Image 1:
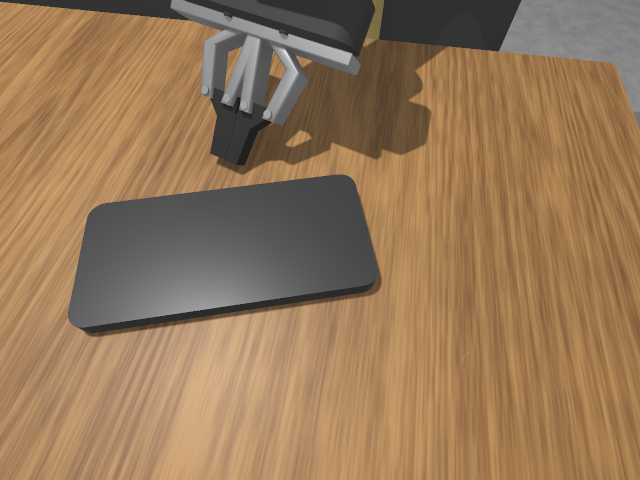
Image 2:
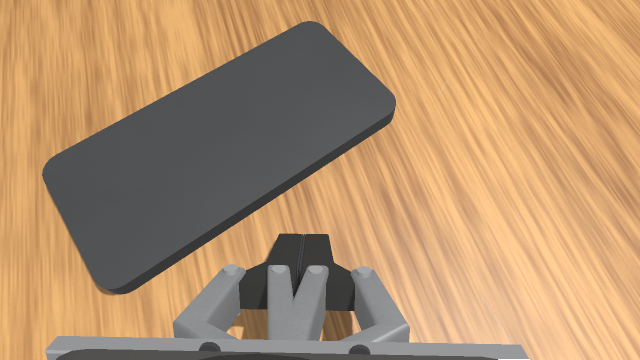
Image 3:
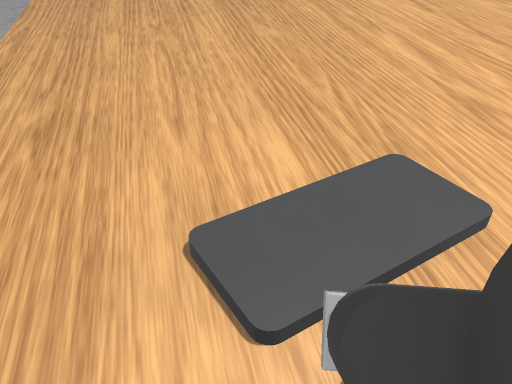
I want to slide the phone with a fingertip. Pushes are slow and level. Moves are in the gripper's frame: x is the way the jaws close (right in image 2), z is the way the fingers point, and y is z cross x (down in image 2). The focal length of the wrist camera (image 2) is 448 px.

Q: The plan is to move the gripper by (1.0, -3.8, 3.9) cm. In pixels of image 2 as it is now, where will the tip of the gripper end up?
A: (330, 128)

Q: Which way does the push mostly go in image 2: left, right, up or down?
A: up

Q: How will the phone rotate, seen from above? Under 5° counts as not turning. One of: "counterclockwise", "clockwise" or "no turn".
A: counterclockwise

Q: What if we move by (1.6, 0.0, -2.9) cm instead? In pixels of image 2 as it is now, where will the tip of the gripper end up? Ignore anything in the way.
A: (348, 287)
